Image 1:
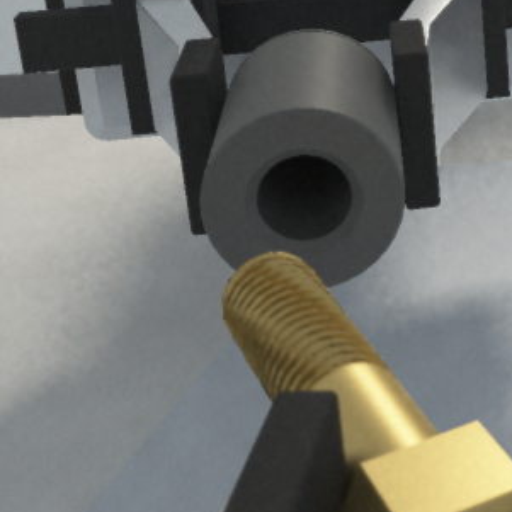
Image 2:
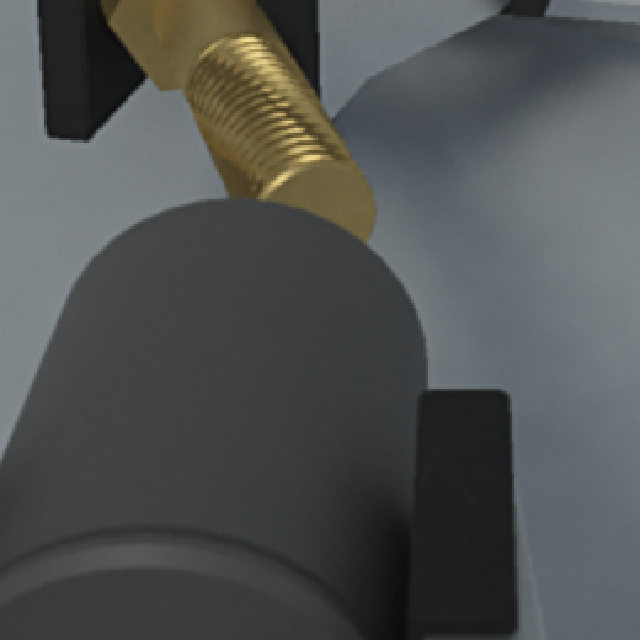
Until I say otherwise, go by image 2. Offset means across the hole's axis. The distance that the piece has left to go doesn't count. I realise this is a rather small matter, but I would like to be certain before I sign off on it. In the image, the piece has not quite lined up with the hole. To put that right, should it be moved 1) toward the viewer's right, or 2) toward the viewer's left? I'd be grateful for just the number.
2
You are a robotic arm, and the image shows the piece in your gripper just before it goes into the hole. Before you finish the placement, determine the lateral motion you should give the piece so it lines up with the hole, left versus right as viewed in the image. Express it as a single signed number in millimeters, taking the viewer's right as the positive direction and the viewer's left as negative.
-3.7 mm
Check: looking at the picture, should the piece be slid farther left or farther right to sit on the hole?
Farther left
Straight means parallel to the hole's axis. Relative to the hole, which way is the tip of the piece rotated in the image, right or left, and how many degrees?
Right, 19 degrees
